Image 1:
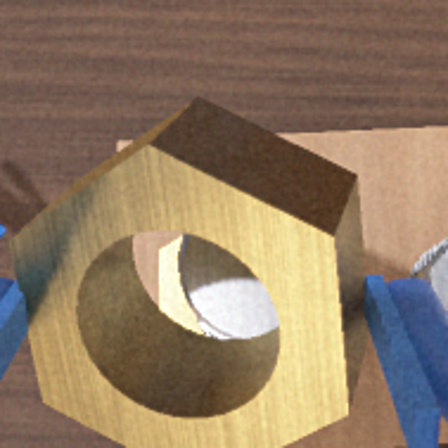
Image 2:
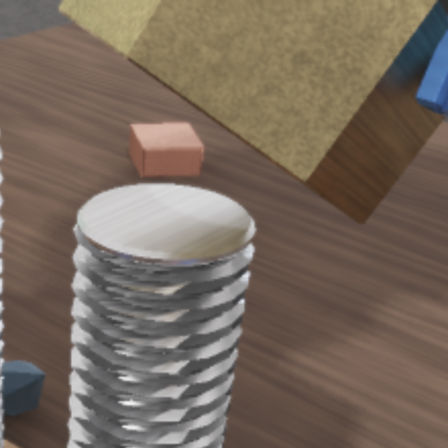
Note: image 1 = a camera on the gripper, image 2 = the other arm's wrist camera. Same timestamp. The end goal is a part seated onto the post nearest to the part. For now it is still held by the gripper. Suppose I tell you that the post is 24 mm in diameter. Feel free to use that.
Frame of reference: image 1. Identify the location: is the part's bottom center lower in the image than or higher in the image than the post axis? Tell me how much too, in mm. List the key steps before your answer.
Bottom at (220, 257), post at (257, 264)
Gap along the axis ≈ 13.5 mm
Pushed straight on, it lands at (222, 268)
Its miss has a component of 4.1 px toward the bottom of the picture
Scale that way ≈ 6.81 px/mm
Offset = 4.1 / 6.81 = 0.6 mm
So: lower, 0.6 mm

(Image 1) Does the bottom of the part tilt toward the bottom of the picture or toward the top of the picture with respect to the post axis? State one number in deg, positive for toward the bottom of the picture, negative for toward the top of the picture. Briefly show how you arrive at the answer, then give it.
Bottom at (220, 257)
20 mm back along its center line: (176, 327)
If it were straight, that would be at (217, 236)
The difference has a component of 88.4 px toward the bottom of the picture
At about 8.7 px/mm, that's 88.4 / 8.7 = 10.2 mm
Its upper end leans asin(10.2 / 20) = 31° that way, so its bottom points toward the top of the picture
So: -31

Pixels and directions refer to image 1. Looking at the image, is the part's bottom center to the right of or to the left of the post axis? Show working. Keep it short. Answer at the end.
Bottom at (220, 257), post at (257, 264)
Gap along the axis ≈ 13.5 mm
Pushed straight on, it lands at (222, 268)
Its miss has a component of 35.1 px to the left
Scale that way ≈ 6.88 px/mm
Offset = 35.1 / 6.88 = 5.1 mm
So: left

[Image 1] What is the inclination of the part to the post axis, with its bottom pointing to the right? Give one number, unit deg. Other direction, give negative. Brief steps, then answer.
Bottom at (220, 257)
20 mm back along its center line: (176, 327)
If it were straight, that would be at (217, 236)
The difference has a component of 41.0 px to the left
At about 8.77 px/mm, that's 41.0 / 8.77 = 4.7 mm
Its upper end leans asin(4.7 / 20) = 14° that way, so its bottom points to the right
So: 14

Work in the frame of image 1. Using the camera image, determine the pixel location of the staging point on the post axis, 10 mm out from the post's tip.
(258, 256)

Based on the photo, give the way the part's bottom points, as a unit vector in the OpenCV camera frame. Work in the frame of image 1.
[0.23, -0.28, 0.93]

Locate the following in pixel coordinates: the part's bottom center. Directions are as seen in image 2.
(212, 119)

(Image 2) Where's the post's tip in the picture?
(166, 216)

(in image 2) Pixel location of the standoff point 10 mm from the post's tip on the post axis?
(173, 139)

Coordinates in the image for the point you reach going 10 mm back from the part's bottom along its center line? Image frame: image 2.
(263, 42)

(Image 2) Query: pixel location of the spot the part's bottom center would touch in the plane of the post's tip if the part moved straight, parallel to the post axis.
(199, 226)
